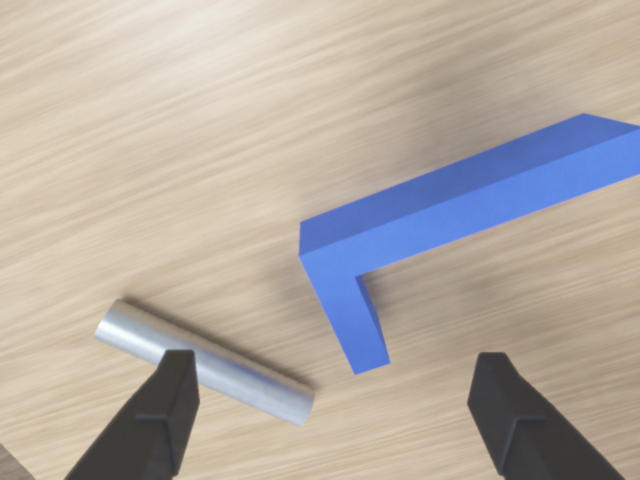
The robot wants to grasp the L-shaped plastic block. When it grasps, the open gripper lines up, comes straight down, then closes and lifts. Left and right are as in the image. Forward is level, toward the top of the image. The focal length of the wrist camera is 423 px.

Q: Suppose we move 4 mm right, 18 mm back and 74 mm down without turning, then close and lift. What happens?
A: It's held firmly, and lifts cleanly.
